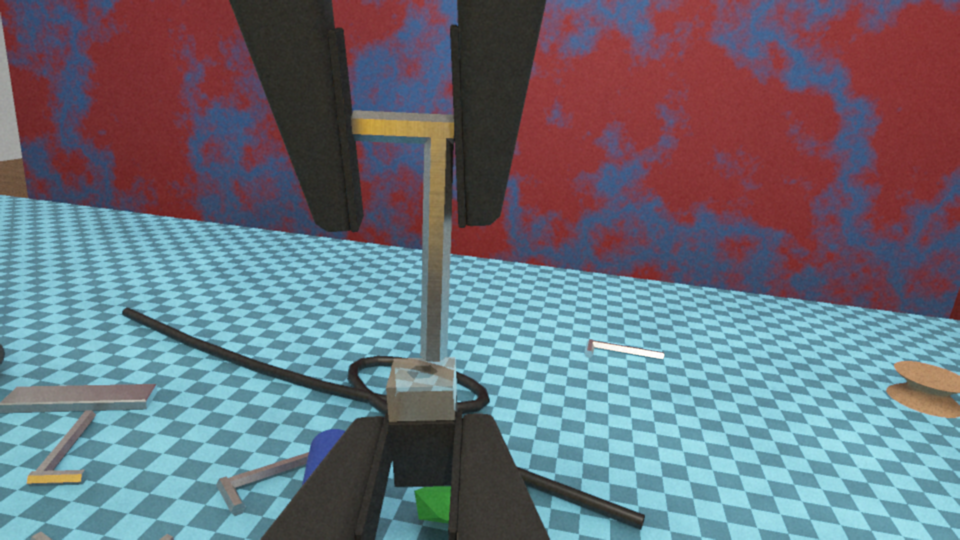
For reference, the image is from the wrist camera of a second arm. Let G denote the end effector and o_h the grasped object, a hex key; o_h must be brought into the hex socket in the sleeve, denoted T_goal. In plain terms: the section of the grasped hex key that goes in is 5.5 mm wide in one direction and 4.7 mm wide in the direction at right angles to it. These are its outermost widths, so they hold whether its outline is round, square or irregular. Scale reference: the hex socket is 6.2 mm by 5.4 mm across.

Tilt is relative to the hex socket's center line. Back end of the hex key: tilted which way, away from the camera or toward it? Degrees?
Away from the camera, 4.6°

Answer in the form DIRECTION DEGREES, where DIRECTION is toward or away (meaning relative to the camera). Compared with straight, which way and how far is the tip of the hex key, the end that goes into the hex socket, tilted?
toward 4.6

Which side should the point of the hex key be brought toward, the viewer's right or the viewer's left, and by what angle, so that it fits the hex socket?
The viewer's right, 4.4°

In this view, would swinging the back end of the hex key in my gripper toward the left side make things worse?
No

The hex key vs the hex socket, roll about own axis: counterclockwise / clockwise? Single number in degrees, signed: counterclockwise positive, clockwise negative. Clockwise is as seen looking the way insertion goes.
0.0

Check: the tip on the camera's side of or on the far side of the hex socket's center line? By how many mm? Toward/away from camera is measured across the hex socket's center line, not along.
0.5 mm to the camera's side
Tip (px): (433, 357)
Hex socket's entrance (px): (422, 371)
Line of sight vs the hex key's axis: 67.7 degrees
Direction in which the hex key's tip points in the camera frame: [-0.04, 0.97, 0.24]
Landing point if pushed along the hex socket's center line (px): (434, 371)
